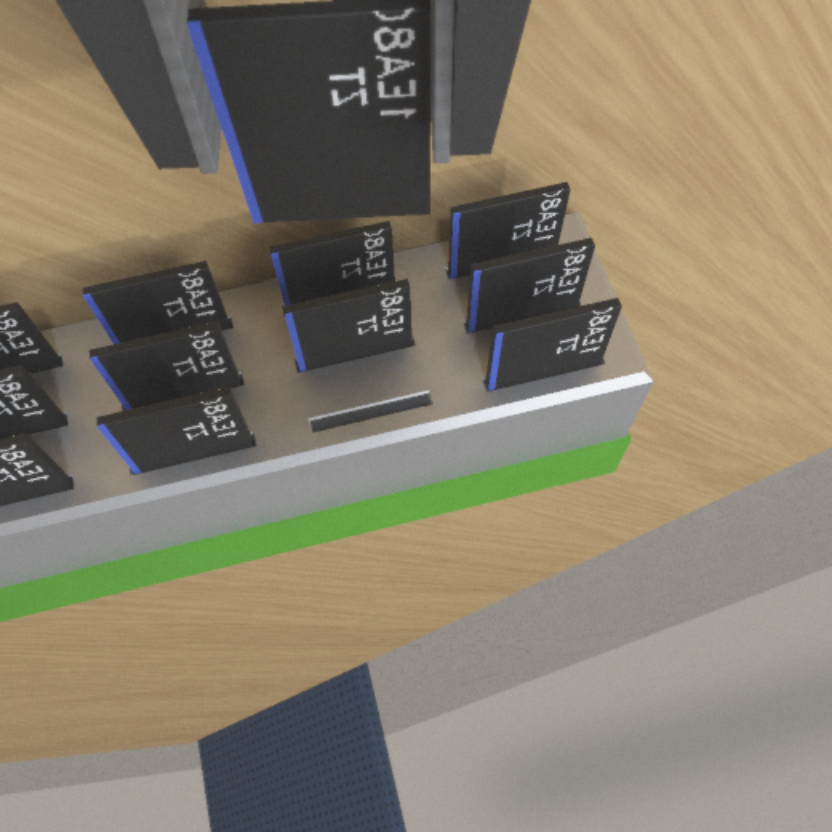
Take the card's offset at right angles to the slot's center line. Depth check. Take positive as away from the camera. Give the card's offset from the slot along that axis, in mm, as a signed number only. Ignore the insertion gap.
-1

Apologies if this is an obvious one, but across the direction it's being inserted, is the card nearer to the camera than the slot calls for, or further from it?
nearer

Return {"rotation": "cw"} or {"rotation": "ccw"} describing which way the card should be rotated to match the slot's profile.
{"rotation": "ccw"}

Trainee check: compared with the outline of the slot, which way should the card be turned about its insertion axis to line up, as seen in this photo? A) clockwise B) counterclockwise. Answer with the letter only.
B

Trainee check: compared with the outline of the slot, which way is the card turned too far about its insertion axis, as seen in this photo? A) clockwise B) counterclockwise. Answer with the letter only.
A

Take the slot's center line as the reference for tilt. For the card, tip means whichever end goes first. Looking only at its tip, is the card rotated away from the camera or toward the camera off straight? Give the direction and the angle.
Away from the camera, 5°
